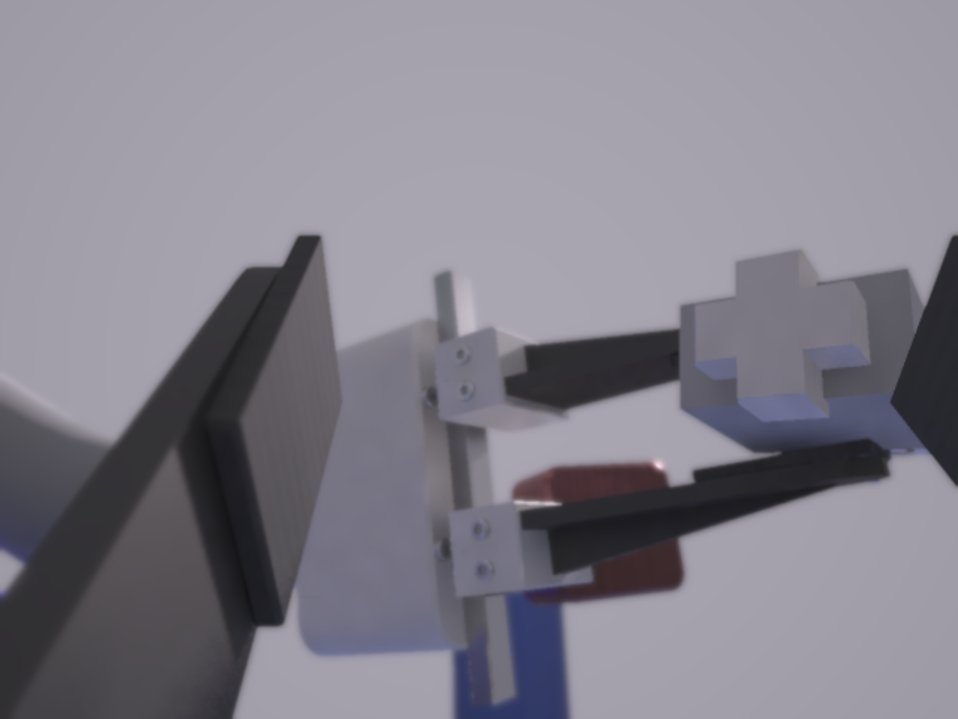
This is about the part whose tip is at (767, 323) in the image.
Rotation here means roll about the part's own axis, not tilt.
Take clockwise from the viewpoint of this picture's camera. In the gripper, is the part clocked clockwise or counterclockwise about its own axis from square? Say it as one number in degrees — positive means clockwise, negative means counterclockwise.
8

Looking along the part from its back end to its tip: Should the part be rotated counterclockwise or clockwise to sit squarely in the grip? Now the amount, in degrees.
clockwise, 8 degrees

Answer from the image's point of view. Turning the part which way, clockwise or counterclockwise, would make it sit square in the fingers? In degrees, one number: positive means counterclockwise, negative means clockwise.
8

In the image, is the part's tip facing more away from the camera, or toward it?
toward
